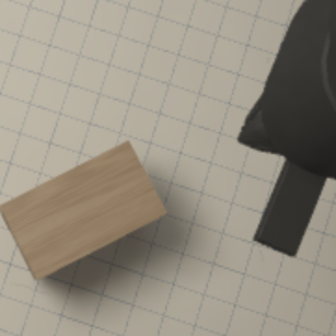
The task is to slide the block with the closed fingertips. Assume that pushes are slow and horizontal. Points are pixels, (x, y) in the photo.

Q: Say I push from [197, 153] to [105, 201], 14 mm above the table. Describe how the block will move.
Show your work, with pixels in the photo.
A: In the photo, it goes mostly left.
The center of mass is at [78, 213].
The push's line passes through the center of mass.
Pushing left, through the center of mass, slides it with almost no turn.
Answer: It slides along with almost no turn.
